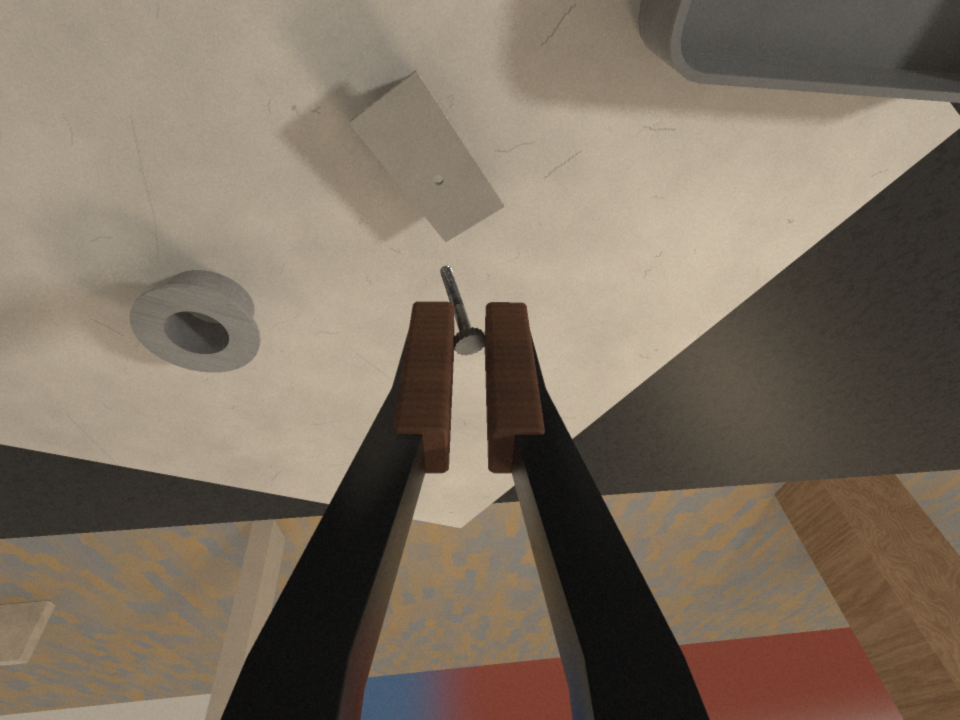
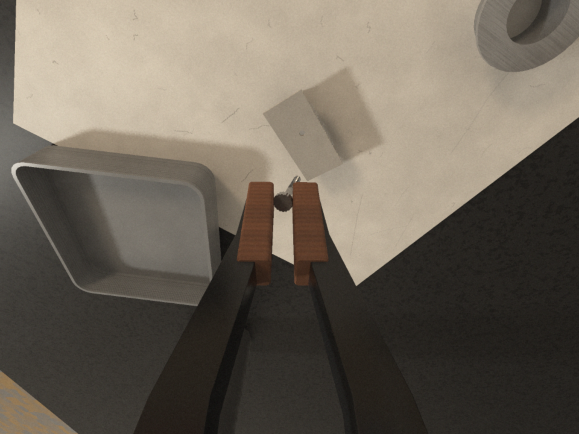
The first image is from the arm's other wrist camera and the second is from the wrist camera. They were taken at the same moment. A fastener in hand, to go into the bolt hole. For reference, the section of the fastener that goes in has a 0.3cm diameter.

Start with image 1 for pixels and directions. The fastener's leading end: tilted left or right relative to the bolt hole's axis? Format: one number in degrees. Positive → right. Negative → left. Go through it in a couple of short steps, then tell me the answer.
Leading end at x=445, y=269
20 mm back along its center line: x=466, y=331
If it were straight, that would be at x=449, y=324
The difference has a component of 15.6 px right
At about 4.55 px/mm, that's 15.6 / 4.55 = 3.4 mm
Its rear end leans asin(3.4 / 20) = 10° that way, so its leading end points left
Answer: -10
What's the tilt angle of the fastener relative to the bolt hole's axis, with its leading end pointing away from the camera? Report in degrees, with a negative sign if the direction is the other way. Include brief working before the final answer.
Leading end at x=445, y=269
20 mm back along its center line: x=466, y=331
If it were straight, that would be at x=449, y=324
The difference has a component of 10.1 px away from the camera
At about 3.33 px/mm, that's 10.1 / 3.33 = 3.0 mm
Its rear end leans asin(3.0 / 20) = 9° that way, so its leading end points toward the camera
Answer: -9
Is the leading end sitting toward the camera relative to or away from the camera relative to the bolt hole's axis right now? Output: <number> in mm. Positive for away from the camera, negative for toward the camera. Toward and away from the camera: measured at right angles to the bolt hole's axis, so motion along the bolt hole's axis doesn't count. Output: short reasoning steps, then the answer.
Image 1: leading end at x=445, y=269, bolt hole at x=438, y=180
Image 2: leading end at x=297, y=178, bolt hole at x=302, y=133
Let g be the gap along the axis, d the offset away from image 1's camera, and s the offset to the right in image 1
s ≈ 0.0 mm
In image 1 it looks 20.8 mm out along the axis: 0.44 g + 0.9 d = 20.8
In image 2 it looks 18.9 mm out along the axis: 0.37 g - 0.92 d + 0.08 s = 18.9
Solving: g = 49.0 mm, d = -0.8 mm
Answer: -0.8
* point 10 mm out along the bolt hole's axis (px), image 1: x=439, y=195
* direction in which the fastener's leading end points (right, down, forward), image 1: [-0.27, -0.78, 0.56]
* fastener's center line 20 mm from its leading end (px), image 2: x=285, y=198
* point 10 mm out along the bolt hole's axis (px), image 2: x=301, y=140
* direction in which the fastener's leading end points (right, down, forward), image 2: [0.25, -0.45, 0.85]
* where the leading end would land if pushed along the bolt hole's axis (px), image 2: x=302, y=134
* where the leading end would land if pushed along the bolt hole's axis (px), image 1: x=438, y=178
